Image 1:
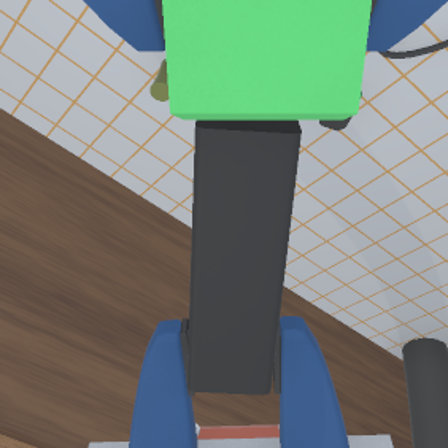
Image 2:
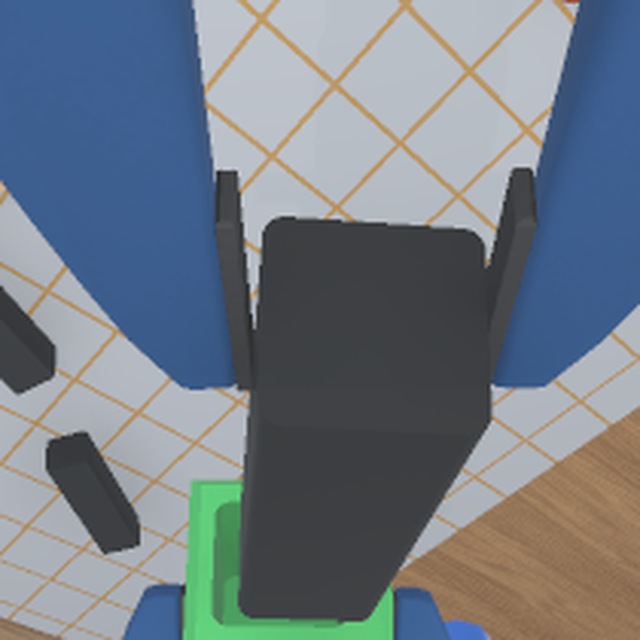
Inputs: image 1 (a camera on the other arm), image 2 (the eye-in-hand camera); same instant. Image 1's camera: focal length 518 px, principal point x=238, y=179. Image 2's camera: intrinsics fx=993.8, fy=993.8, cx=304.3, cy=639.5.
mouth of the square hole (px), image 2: x=280, y=563
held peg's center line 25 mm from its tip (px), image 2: x=321, y=503
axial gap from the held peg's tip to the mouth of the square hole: 0.53 cm
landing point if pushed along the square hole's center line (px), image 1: x=247, y=94
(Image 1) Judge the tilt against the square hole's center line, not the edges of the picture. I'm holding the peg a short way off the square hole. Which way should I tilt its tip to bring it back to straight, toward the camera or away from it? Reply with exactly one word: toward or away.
toward
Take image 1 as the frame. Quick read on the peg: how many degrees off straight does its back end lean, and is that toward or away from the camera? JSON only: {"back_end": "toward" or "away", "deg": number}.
{"back_end": "toward", "deg": 6}
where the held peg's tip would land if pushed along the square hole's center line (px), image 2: x=305, y=567
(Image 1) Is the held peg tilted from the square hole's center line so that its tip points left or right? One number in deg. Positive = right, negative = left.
3
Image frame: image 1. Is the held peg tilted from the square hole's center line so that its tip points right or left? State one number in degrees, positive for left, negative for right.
-3
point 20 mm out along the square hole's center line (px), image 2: x=281, y=513
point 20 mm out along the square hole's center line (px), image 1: x=265, y=168
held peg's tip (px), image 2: x=306, y=555
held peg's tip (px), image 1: x=247, y=115
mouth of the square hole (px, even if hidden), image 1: x=267, y=93
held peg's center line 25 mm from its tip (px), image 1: x=240, y=209
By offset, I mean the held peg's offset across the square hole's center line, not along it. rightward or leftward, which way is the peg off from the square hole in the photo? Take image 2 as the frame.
rightward
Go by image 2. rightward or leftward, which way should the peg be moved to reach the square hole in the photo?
leftward
